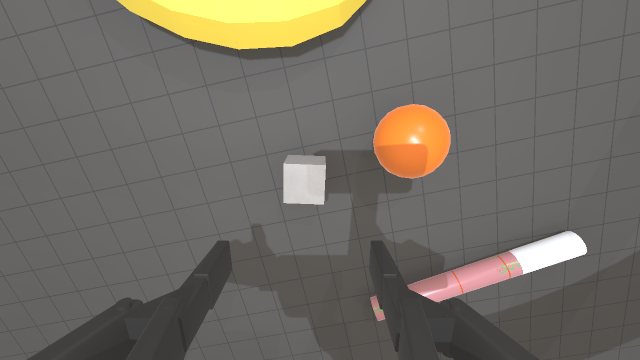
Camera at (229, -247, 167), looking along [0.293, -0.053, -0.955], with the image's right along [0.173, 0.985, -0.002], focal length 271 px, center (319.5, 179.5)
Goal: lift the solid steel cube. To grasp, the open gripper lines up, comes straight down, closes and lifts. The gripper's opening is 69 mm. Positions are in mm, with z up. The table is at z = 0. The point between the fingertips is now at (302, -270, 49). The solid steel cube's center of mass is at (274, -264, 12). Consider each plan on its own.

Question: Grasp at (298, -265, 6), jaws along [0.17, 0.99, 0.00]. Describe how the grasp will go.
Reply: The fingers miss it, and close on air.

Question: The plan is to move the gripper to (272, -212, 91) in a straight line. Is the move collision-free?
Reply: Yes

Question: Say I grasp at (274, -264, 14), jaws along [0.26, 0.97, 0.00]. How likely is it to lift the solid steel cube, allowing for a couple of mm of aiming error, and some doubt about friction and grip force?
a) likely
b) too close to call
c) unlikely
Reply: a
